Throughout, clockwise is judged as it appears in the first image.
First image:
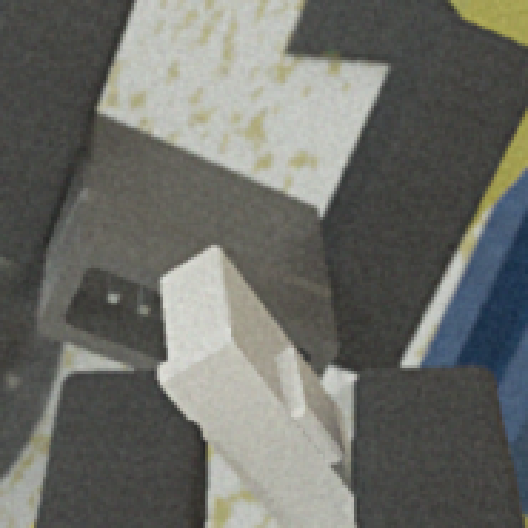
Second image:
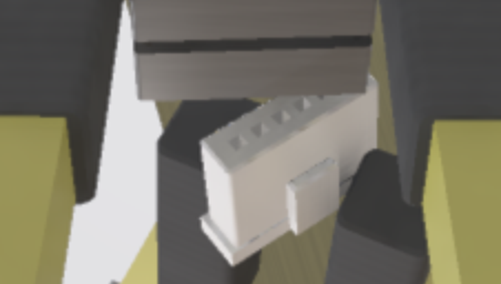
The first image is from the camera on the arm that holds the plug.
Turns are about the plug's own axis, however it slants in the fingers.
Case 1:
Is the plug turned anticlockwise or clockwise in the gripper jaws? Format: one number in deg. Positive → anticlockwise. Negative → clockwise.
+31
